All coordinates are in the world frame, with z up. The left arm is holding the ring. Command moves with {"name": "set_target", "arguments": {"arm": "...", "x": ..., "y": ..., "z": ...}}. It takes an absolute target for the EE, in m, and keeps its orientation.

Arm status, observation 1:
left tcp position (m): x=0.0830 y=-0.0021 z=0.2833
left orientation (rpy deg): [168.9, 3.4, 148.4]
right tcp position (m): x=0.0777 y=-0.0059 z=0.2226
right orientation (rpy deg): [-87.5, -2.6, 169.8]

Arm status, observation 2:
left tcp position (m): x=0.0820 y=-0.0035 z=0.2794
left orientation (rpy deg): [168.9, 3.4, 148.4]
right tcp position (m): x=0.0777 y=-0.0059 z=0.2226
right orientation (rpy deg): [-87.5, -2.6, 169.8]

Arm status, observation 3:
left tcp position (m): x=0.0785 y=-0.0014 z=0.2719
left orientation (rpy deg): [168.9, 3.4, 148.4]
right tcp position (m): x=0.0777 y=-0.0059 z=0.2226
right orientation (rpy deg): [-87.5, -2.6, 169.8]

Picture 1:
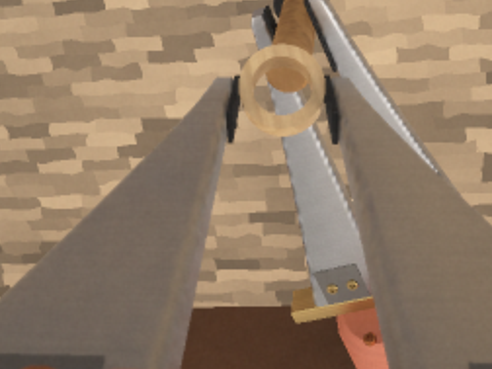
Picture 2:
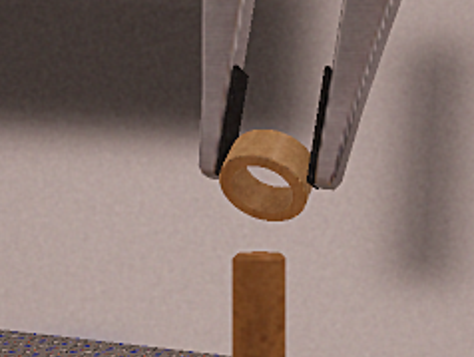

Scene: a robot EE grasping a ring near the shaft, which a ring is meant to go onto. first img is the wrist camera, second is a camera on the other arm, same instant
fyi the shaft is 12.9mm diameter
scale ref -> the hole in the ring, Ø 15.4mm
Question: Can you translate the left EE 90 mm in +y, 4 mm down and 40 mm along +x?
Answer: {"name": "set_target", "arguments": {"arm": "left", "x": 0.1185, "y": 0.0886, "z": 0.2679}}
